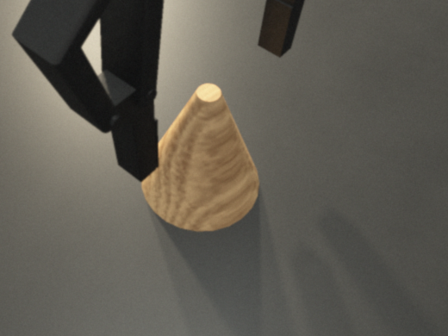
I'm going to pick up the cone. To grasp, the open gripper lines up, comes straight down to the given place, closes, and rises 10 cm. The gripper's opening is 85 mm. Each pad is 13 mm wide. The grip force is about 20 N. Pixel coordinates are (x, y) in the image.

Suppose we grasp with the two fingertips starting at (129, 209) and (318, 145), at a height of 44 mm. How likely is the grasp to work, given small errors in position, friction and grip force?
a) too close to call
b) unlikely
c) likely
b
